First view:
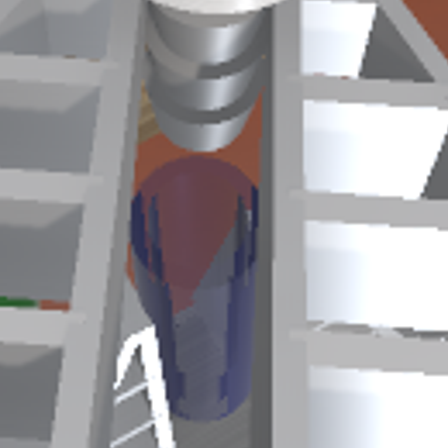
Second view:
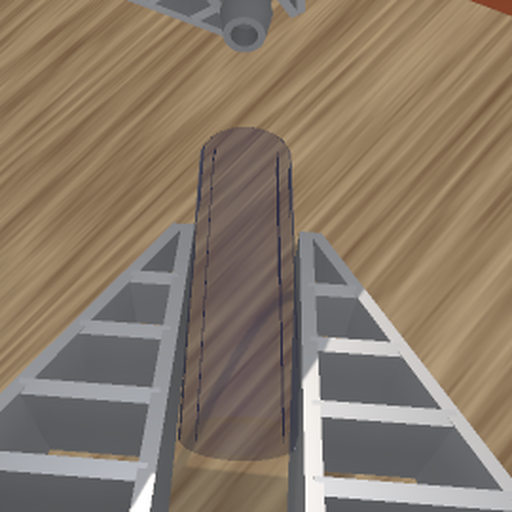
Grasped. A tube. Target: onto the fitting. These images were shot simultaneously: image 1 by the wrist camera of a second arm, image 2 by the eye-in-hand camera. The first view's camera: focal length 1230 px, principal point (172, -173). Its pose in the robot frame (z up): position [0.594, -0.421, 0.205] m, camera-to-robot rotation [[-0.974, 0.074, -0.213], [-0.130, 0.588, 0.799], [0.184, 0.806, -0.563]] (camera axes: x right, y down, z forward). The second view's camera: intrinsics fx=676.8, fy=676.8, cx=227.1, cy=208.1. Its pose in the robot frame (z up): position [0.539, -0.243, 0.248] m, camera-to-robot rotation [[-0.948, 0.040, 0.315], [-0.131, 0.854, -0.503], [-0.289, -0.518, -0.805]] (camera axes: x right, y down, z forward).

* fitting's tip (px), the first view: (200, 109)
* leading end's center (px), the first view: (197, 219)
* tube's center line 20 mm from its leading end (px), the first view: (199, 294)
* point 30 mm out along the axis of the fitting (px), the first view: (191, 259)
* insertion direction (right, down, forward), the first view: [0.01, -0.67, -0.74]
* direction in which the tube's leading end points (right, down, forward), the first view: [-0.03, -0.66, -0.75]
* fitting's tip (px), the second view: (244, 35)
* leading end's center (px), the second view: (245, 158)
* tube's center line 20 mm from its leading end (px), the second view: (243, 268)
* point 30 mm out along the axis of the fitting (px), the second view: (232, 162)
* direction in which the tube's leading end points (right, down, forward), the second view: [0.03, -0.78, 0.63]
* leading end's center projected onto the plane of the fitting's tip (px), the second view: (254, 46)
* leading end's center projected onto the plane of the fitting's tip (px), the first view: (206, 79)
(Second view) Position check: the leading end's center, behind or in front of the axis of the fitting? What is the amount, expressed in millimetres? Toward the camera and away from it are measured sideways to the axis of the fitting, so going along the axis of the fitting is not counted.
2.2 mm behind
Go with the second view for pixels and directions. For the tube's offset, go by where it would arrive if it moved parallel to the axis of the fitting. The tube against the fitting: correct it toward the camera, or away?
toward the camera
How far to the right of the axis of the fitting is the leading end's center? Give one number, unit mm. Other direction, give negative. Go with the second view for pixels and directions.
1.9
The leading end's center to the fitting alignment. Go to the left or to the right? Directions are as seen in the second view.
left
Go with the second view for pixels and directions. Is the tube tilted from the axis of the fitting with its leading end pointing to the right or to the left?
left
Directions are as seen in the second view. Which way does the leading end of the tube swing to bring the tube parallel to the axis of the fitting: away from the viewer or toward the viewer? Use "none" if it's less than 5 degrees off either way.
none
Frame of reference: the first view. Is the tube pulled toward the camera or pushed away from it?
pushed
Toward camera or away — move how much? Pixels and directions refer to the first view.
2.9 mm toward the camera.
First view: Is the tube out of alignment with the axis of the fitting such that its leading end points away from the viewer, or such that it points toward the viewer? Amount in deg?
1 degree toward
